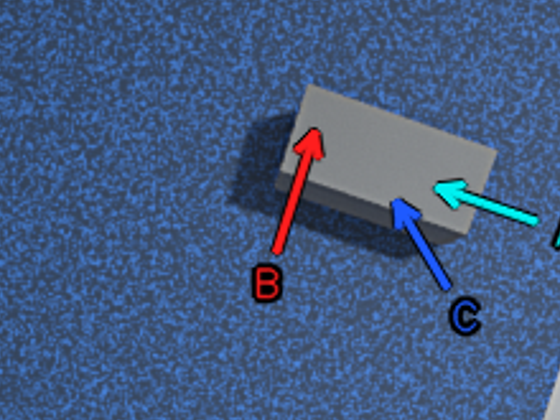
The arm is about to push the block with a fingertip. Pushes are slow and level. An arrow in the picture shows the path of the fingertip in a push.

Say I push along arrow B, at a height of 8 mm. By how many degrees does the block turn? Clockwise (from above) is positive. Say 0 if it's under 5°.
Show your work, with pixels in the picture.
The push goes from (276, 250) to (314, 133).
In the picture, it goes mostly up.
The center of mass is at (380, 170). Projected to the push's height, it's at (376, 174).
The push's line passes left of the center of mass.
Pushing up, left of the center of mass, turns it clockwise.
Answer: 38
